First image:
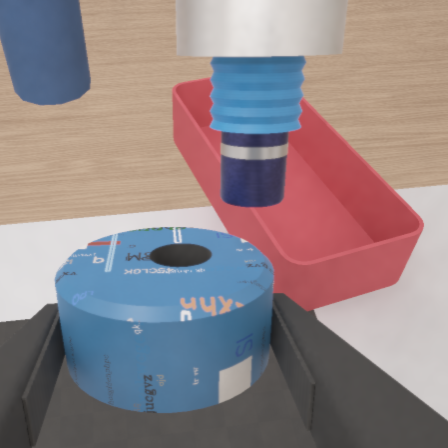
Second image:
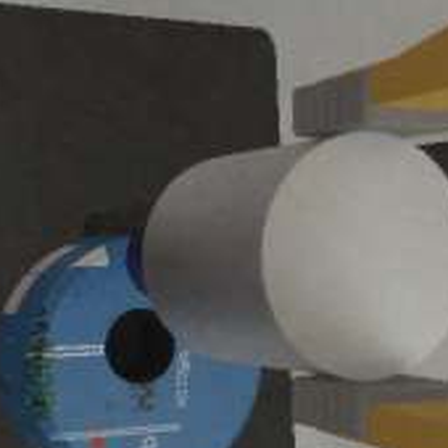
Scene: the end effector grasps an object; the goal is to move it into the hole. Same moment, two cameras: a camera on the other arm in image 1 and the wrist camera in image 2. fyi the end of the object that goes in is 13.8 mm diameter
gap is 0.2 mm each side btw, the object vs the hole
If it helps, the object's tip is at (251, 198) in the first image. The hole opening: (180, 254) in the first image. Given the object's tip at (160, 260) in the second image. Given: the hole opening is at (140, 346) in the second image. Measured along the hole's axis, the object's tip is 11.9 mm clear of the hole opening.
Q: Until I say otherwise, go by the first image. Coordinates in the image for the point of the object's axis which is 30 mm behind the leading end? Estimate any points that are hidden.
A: (258, 44)

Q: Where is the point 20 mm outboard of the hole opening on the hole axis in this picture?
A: (177, 164)

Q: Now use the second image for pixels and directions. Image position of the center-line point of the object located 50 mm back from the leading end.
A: (309, 257)

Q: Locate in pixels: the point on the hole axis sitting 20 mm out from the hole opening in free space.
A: (187, 353)

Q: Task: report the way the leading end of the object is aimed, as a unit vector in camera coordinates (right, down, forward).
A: [-0.44, -0.06, 0.89]

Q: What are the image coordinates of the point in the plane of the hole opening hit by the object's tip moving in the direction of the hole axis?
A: (134, 259)

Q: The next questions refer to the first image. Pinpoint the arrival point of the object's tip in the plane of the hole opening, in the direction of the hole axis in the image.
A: (250, 250)

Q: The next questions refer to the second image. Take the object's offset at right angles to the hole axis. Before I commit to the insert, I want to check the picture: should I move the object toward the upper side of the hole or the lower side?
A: Move it toward the lower side in the picture.

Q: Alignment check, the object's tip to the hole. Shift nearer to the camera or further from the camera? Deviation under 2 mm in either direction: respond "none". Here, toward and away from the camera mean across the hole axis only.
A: further
